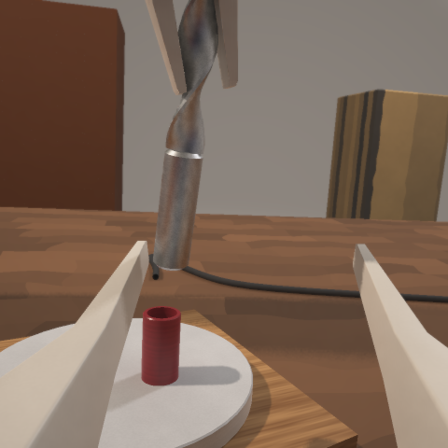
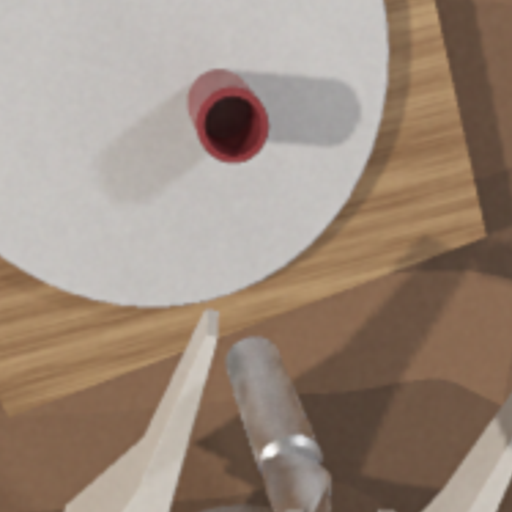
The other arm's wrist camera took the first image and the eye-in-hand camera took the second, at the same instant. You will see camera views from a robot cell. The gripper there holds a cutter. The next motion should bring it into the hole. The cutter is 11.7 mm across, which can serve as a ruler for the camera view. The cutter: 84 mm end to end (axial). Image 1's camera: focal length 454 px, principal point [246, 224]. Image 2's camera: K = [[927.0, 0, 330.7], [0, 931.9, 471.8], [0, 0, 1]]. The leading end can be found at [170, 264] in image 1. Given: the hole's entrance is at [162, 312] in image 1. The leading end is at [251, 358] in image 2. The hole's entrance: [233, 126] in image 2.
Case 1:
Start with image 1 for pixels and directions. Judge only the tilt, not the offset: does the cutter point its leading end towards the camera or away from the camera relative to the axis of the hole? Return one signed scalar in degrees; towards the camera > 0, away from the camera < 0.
-7
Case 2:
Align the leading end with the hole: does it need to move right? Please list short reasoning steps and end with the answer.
Leading end at [170, 264], hole at [162, 312]
Gap along the axis ≈ 32.9 mm
Pushed straight in, it lands at [167, 357]
Its miss has a component of 6.6 px right
Scale that way ≈ 2.65 px/mm
Offset = 6.6 / 2.65 = 2.5 mm
So: no
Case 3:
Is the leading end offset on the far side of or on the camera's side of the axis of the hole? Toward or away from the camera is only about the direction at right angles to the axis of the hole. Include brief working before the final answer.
Leading end at [170, 264], hole at [162, 312]
Gap along the axis ≈ 32.9 mm
Pushed straight in, it lands at [167, 357]
Its miss has a component of 44.7 px towards the camera
Scale that way ≈ 1.1 px/mm
Offset = 44.7 / 1.1 = 40.6 mm
So: camera's side
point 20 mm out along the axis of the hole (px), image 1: [163, 267]
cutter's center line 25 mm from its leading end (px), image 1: [179, 191]
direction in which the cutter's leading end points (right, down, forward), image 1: [-0.16, 0.94, 0.29]
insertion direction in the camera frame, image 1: [-0.07, 0.98, 0.18]
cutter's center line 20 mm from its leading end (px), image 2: [271, 411]
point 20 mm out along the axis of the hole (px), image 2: [244, 145]
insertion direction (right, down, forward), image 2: [-0.20, -0.50, 0.84]
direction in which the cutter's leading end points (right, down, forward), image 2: [-0.26, -0.60, 0.75]
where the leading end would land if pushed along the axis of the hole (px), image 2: [234, 304]
